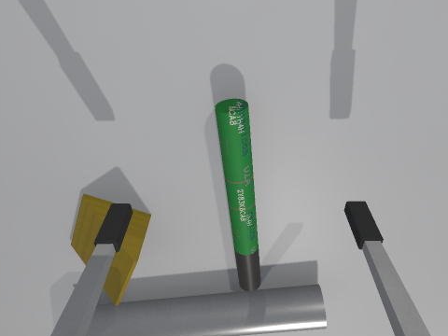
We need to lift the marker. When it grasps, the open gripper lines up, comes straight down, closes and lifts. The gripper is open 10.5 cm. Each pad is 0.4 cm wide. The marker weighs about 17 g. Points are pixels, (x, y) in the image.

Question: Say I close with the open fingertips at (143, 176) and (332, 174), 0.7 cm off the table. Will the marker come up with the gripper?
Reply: Yes.
